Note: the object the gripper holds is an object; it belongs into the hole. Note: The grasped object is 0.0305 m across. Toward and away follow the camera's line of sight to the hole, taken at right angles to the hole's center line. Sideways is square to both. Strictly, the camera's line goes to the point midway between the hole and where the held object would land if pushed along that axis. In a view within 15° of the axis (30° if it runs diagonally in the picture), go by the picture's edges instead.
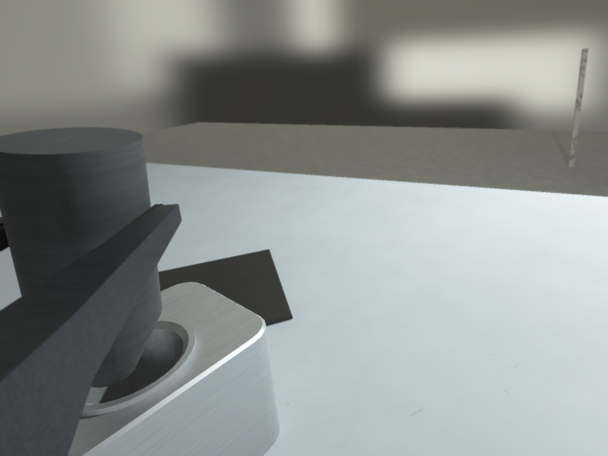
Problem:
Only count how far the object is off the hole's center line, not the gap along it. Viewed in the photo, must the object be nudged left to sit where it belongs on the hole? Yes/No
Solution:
No
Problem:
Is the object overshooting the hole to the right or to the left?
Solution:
left
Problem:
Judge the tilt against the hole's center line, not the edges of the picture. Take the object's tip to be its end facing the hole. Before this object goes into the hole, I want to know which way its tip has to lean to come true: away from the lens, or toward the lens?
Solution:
Toward the lens
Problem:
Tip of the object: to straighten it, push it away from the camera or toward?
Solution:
Toward
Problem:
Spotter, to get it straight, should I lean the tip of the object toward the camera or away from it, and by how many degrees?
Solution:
Toward the camera, 5°
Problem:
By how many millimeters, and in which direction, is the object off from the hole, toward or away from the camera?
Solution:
6 mm toward the camera
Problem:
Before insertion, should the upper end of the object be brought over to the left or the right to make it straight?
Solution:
left
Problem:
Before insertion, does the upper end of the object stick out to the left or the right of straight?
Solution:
right
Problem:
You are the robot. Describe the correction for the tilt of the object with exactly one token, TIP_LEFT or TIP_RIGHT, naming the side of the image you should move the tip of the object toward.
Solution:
TIP_RIGHT
